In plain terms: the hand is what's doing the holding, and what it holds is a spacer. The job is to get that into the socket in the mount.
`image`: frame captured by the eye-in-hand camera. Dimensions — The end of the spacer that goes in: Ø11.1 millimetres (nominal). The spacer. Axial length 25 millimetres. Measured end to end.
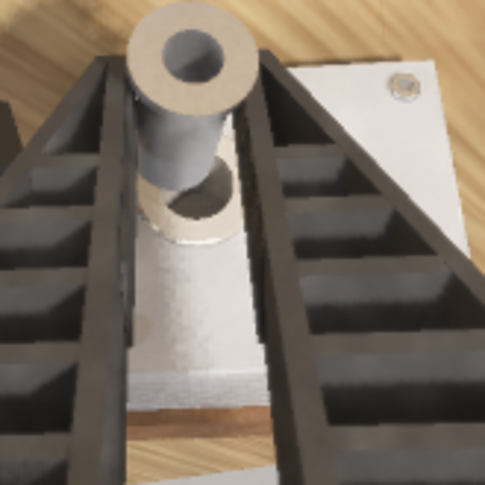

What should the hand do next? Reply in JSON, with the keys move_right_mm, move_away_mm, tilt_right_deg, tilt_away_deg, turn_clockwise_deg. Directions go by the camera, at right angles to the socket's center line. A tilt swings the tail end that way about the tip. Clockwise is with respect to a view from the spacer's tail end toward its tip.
{"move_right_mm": 2.9, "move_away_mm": 6.3, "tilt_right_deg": -9, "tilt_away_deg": 0, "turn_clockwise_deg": 0}
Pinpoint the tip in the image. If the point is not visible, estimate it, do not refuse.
(172, 151)
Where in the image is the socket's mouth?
(196, 184)
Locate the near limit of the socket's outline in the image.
(200, 219)
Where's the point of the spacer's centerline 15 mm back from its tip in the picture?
(184, 98)
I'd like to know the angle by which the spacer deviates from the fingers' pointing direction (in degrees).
60°
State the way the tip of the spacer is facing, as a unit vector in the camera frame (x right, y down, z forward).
[-0.06, 0.54, 0.84]
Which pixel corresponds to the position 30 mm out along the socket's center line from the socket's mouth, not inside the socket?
(187, 93)
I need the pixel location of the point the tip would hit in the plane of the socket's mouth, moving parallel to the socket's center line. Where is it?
(182, 224)
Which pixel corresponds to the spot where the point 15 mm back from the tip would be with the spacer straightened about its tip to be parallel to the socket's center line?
(165, 99)
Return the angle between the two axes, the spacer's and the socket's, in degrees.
9°
